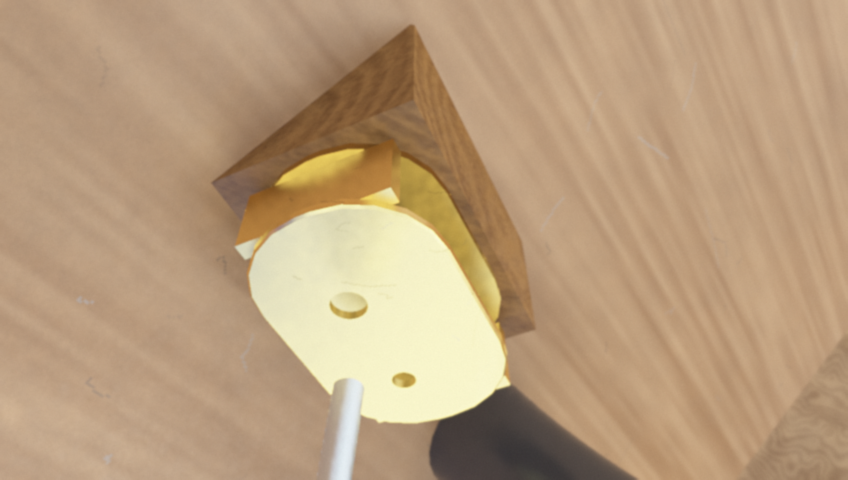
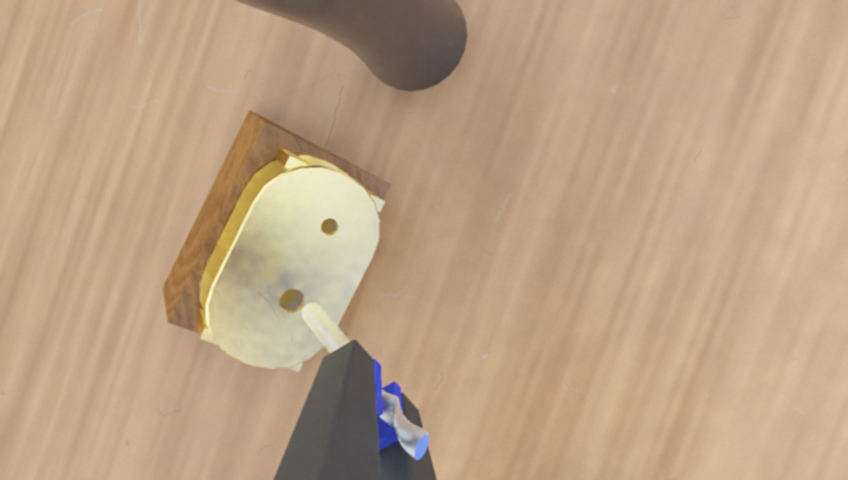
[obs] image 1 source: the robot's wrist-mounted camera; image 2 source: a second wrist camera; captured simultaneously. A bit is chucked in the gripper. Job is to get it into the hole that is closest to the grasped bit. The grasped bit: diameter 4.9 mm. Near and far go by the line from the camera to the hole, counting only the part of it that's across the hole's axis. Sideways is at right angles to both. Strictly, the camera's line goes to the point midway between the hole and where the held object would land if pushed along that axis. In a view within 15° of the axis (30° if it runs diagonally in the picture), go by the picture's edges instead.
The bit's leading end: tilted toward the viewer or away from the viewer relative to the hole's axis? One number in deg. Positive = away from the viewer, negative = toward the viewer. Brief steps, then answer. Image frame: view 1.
If it were straight, the bit would be seen about 51° from end-on
It's seen about 54° from end-on
Its back end leans 54 - 51 = 3° away from the viewer, so its leading end points toward the viewer
So: -3
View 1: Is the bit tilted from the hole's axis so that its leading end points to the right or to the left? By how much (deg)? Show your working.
Leading end at [349, 385]
10 mm back along its center line: [340, 441]
If it were straight, that would be at [344, 439]
The difference has a component of 4.1 px to the left
At about 6.93 px/mm, that's 4.1 / 6.93 = 0.6 mm
Its back end leans asin(0.6 / 10) = 3° that way, so its leading end points to the right
So: 3° right
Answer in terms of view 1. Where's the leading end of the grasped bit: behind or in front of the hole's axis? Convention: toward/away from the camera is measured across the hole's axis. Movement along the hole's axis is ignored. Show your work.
View 1: leading end at [349, 385], hole at [348, 305]
View 2: leading end at [311, 311], hole at [292, 301]
Let g be the gap along the axis, d the offset away from view 1's camera, and s the offset to the right in view 1
s ≈ 1.3 mm
In view 1 it looks 12.1 mm out along the axis: 0.71 g + 0.7 d - 0.01 s = 12.1
In view 2 it looks 2.5 mm across the axis (right is positive): 1.0 d - 0.06 s = 2.5
Solving: g = 14.5 mm, d = 2.6 mm
So: Behind
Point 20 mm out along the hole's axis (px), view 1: [338, 402]
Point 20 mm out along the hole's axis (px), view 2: [309, 330]
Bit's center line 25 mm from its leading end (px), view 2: [347, 355]
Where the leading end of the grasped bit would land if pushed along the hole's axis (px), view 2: [298, 291]
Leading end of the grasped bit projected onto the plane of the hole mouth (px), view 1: [355, 317]
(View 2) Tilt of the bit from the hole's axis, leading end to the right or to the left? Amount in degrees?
3° left
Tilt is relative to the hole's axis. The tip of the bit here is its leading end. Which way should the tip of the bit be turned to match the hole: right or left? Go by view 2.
Right
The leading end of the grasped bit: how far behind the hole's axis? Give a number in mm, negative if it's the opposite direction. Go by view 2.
-1.4
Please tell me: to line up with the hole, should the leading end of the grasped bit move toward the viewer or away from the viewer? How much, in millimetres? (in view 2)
1.4 mm away
